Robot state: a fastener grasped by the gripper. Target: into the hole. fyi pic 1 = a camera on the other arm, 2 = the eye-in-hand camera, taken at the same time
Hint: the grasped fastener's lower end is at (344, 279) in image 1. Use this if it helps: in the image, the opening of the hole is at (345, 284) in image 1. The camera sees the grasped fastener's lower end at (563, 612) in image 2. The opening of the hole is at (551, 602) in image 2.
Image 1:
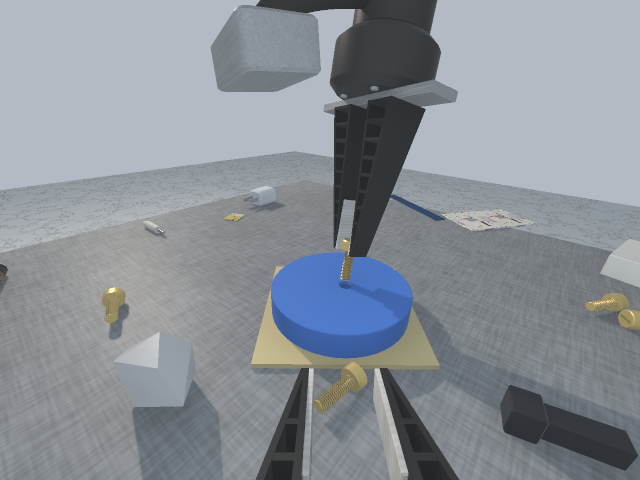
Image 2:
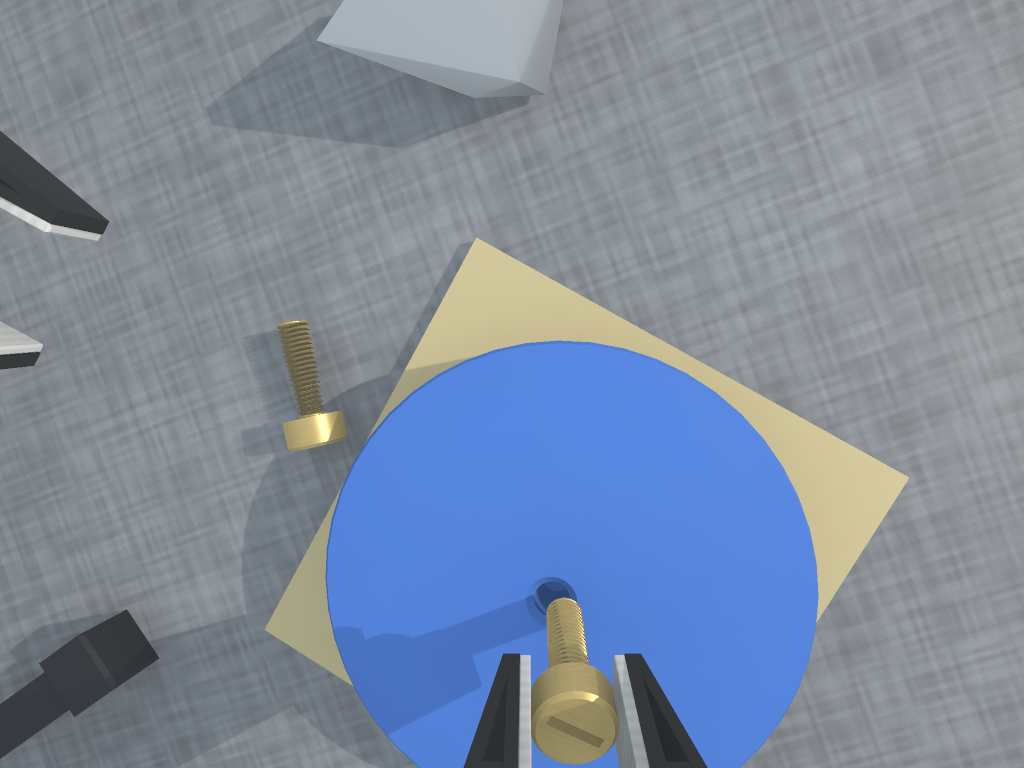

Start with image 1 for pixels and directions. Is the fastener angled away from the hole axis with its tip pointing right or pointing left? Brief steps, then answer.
Tip at (344, 279)
10 mm back along its center line: (347, 267)
If it were straight, that would be at (345, 268)
The difference has a component of 1.3 px right
At about 1.26 px/mm, that's 1.3 / 1.26 = 1.0 mm
Its back end leans asin(1.0 / 10) = 6° that way, so its tip points left
=> left
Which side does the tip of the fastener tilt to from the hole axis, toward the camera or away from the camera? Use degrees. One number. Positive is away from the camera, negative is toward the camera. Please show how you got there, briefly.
If it were straight, the fastener would be seen about 57° from end-on
It's seen about 70° from end-on
Its back end leans 70 - 57 = 13° away from the camera, so its tip points toward the camera
=> -13
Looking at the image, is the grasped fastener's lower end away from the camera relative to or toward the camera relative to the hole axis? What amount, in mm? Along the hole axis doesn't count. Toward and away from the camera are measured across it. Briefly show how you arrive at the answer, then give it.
Image 1: tip at (344, 279), hole at (345, 284)
Image 2: tip at (563, 612), hole at (551, 602)
Let g be the gap along the axis, d the offset away from image 1's camera, and s the offset to the right in image 1
s ≈ -1.1 mm
In image 1 it looks 4.2 mm out along the axis: 0.83 g + 0.56 d = 4.2
In image 2 it looks 3.1 mm across the axis (right is positive): 0.9 d - 0.44 s = 3.1
Solving: g = 3.1 mm, d = 2.9 mm
=> away, 2.9 mm
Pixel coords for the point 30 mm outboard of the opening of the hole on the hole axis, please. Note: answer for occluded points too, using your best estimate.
(348, 251)
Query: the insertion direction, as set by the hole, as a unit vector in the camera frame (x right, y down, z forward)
[-0.03, 0.90, 0.43]
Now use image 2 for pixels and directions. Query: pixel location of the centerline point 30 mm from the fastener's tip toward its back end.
(573, 718)
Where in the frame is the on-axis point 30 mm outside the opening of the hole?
(538, 668)
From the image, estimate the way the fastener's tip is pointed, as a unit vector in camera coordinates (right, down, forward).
[0.00, -0.26, 0.97]
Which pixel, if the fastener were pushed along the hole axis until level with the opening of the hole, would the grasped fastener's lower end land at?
(564, 606)
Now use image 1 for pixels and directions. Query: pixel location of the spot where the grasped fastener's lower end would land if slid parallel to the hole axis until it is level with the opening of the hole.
(344, 282)
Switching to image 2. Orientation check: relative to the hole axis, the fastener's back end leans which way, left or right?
right
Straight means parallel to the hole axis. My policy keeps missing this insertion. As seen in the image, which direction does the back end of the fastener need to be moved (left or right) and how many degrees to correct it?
Left, 9 degrees
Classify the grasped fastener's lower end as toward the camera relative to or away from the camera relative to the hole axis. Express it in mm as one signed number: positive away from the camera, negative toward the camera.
0.3
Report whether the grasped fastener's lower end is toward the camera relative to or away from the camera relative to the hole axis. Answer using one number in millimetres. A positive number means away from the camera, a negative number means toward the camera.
0.3
